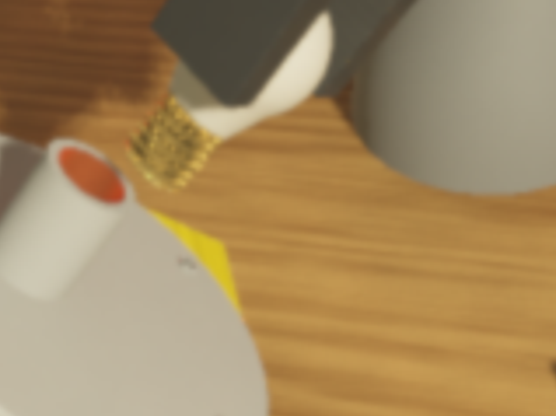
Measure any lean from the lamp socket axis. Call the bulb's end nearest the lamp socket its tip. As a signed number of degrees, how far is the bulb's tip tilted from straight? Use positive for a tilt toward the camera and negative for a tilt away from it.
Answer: +9.1°

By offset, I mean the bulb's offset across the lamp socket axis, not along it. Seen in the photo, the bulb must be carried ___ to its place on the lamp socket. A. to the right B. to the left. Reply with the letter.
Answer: B

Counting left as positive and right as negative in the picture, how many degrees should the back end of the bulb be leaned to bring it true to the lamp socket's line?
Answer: 3.5°
